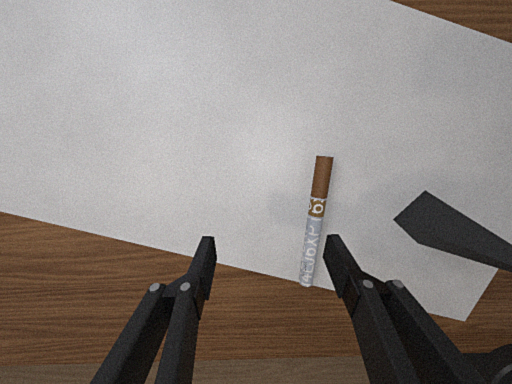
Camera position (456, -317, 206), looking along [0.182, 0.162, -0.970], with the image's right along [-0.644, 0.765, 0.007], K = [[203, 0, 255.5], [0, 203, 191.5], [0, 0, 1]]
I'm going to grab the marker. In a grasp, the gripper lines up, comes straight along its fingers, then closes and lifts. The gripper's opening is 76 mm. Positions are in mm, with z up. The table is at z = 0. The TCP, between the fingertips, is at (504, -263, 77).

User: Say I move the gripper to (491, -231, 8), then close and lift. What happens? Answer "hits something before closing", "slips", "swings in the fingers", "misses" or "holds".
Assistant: holds

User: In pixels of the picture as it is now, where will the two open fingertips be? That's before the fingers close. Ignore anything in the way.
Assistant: (259, 222) and (332, 221)

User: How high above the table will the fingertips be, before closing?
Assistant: 8 mm

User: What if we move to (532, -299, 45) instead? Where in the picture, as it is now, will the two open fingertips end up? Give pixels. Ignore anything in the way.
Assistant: (169, 226) and (258, 224)

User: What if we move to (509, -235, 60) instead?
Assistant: (243, 260) and (337, 258)

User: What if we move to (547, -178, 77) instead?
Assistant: (267, 344) and (361, 343)

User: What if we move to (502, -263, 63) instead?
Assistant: (220, 236) and (320, 235)

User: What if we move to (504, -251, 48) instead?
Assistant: (233, 238) and (322, 236)

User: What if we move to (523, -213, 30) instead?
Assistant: (253, 265) and (330, 264)

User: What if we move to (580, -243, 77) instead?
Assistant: (176, 329) and (273, 327)

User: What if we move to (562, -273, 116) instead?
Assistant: (124, 344) and (260, 341)
